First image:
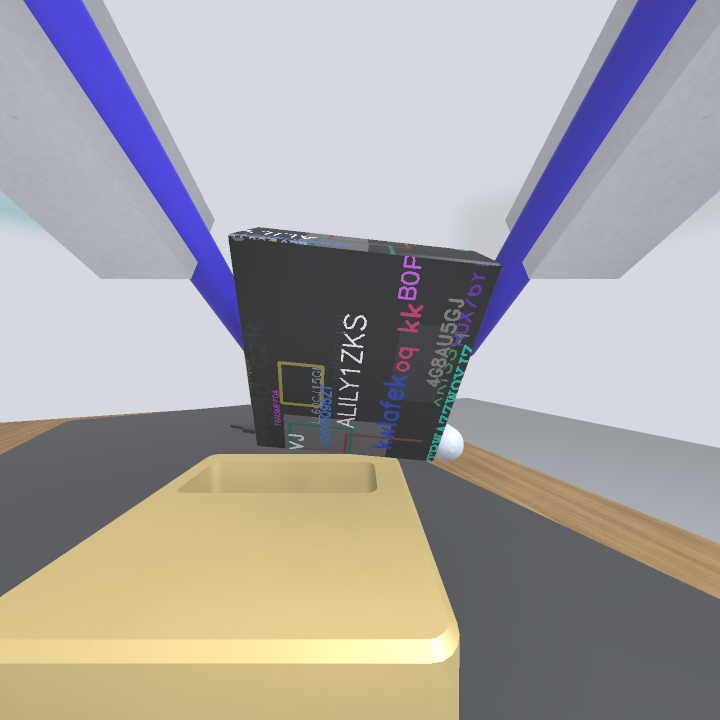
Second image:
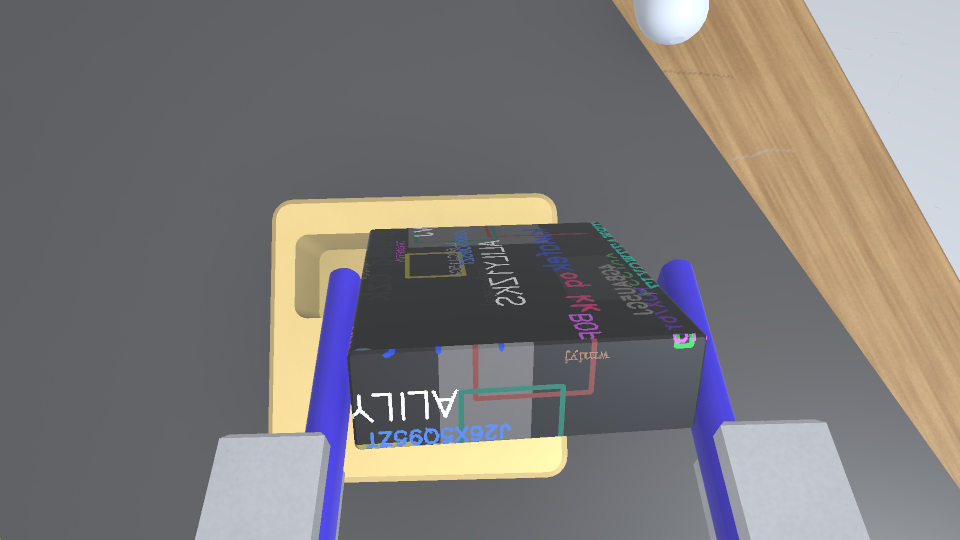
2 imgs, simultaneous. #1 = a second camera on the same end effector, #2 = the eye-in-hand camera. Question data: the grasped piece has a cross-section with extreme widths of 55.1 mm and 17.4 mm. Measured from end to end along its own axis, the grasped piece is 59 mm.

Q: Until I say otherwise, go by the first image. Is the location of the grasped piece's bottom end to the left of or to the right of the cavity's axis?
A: right
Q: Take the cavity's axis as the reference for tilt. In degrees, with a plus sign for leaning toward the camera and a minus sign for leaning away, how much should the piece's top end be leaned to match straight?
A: -30°
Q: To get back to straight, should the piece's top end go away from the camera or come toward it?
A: Away
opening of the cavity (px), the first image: [285, 475]
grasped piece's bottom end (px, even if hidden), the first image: [347, 433]
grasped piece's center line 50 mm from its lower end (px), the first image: [363, 284]
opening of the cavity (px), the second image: [408, 273]
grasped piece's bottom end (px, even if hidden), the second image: [486, 259]
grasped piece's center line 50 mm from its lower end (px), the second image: [521, 363]
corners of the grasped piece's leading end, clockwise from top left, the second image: [371, 230], [598, 223], [594, 286], [375, 295]
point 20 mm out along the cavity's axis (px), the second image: [398, 262]
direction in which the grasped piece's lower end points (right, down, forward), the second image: [-0.11, -0.36, 0.93]
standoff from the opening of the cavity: 14 mm
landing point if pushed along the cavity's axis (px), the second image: [486, 267]
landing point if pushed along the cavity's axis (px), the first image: [347, 474]
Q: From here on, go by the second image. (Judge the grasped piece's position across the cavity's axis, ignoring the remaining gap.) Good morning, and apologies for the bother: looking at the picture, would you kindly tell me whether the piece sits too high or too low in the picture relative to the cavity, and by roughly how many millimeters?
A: Too high, by 2 mm
